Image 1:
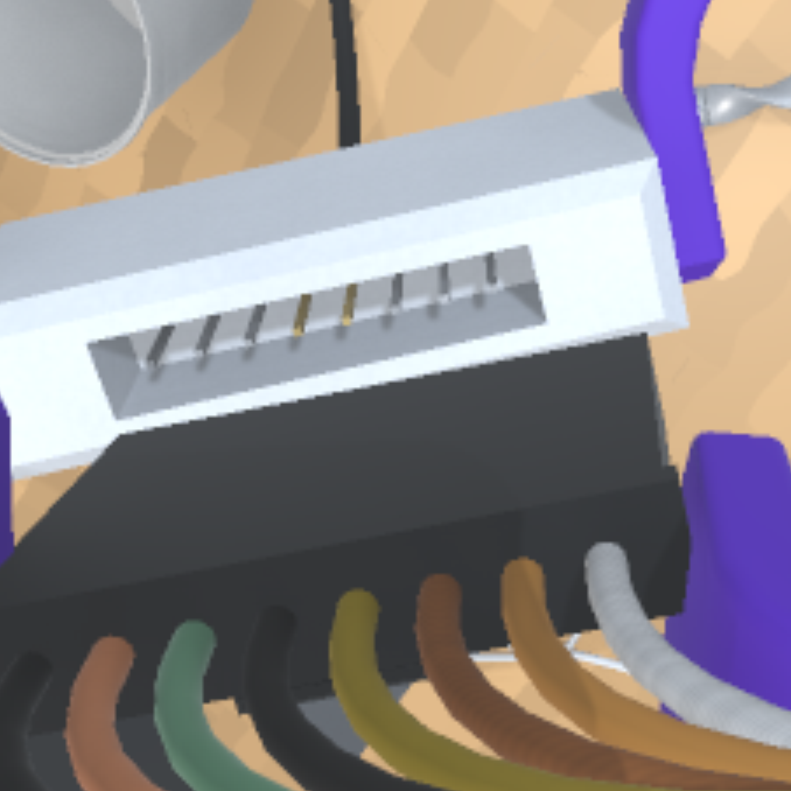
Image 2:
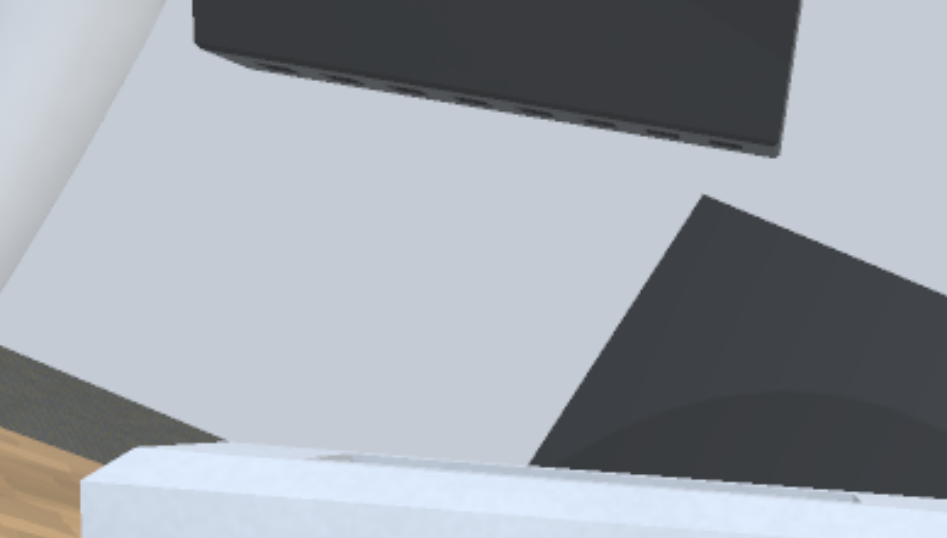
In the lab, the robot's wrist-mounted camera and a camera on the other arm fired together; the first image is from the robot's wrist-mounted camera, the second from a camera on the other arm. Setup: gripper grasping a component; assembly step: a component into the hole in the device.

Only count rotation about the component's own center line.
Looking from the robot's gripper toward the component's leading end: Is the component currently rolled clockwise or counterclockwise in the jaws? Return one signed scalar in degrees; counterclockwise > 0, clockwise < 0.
17
